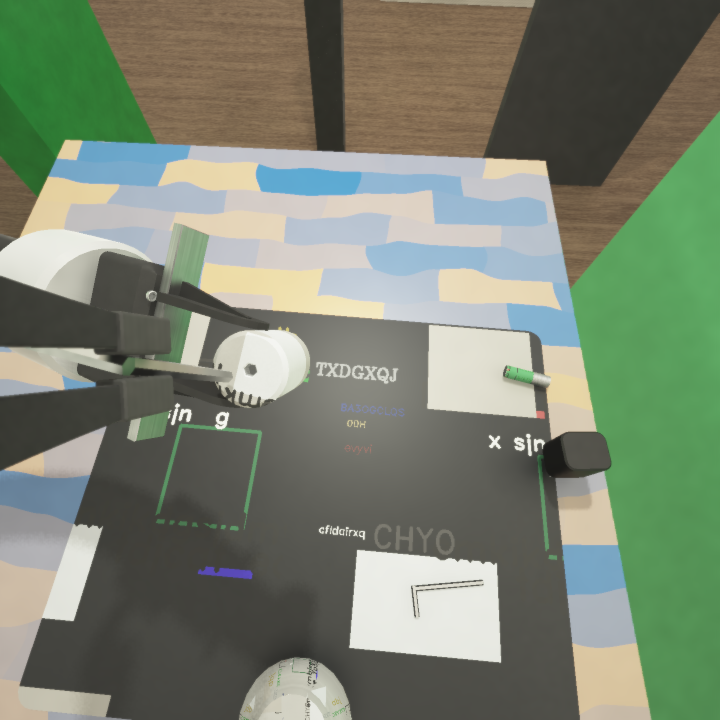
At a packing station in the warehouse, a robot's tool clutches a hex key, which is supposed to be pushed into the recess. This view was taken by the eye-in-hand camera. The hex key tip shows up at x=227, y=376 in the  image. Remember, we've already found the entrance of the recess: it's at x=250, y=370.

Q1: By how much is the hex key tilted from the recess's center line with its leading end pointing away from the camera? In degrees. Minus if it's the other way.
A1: 3

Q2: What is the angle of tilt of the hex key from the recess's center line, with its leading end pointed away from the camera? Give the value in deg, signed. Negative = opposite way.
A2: 3

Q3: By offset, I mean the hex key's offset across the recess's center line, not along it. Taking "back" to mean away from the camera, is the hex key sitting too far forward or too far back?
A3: too far back

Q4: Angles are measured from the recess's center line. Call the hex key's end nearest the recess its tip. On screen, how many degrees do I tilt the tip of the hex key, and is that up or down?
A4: 9°, up
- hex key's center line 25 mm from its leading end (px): x=198, y=373
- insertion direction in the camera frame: [0.08, -0.07, 0.99]
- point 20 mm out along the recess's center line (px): x=231, y=375
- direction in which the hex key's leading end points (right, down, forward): [0.07, 0.08, 0.99]
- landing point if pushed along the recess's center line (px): x=231, y=375
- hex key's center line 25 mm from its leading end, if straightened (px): x=198, y=384
